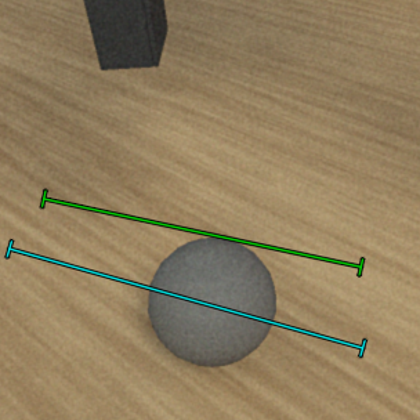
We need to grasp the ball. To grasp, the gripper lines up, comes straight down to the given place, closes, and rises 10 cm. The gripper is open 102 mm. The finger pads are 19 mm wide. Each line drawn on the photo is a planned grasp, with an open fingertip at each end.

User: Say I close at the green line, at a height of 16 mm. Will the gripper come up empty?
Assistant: Yes
